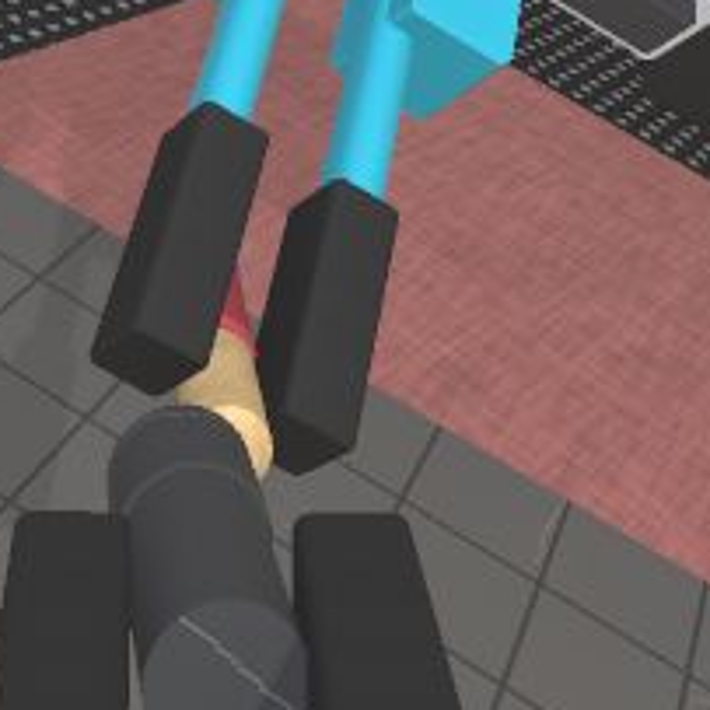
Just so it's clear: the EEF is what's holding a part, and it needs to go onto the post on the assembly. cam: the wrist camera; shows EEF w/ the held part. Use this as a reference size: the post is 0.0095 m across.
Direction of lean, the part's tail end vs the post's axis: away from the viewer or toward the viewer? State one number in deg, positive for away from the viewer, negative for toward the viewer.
-1
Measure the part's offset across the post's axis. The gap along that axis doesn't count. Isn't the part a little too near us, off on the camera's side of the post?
Yes
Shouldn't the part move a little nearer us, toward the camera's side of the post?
No
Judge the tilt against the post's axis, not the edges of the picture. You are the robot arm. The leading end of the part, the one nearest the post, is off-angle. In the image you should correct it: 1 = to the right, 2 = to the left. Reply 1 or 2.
1
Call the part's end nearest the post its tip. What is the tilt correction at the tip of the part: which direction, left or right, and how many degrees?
Right, 3°
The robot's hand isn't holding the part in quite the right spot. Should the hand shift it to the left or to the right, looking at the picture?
It should shift it to the right.
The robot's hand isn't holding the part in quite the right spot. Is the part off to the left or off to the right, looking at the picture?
It's off to the left.
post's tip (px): (229, 457)
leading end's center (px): (179, 477)
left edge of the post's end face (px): (201, 462)
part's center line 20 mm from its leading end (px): (205, 590)
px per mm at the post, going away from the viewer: 9.4
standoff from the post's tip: 11.7 mm
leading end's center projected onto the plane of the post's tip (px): (173, 420)
